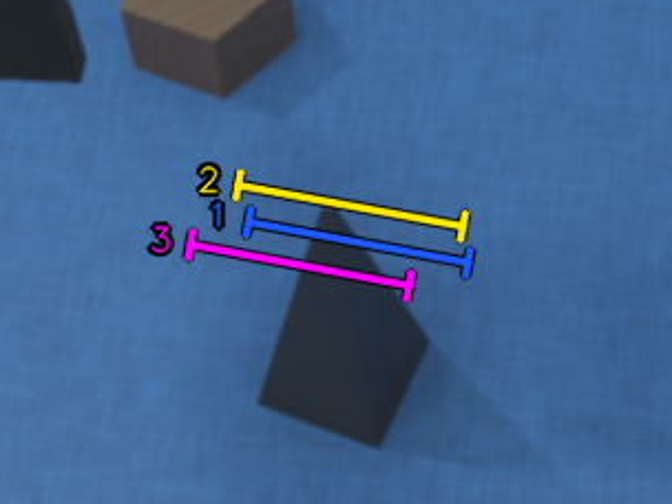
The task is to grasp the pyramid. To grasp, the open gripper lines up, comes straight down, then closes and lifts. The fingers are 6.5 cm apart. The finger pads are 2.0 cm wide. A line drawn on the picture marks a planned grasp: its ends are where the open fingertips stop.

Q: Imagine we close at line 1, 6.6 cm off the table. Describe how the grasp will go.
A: It's held firmly, and lifts cleanly.
